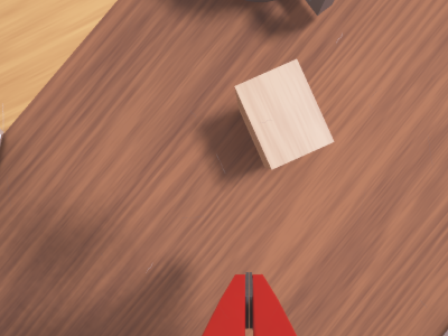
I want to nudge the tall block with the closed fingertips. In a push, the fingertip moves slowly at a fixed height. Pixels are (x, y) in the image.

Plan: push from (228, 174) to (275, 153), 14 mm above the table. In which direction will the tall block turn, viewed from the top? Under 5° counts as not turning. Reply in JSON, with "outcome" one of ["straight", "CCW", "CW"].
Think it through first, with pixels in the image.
In the image, it goes mostly right.
The center of mass is at (278, 122). Projected to the push's height, it's at (275, 126).
The push's line passes below the center of mass.
Pushing right, below the center of mass, turns it counterclockwise.
Answer: {"outcome": "CCW"}
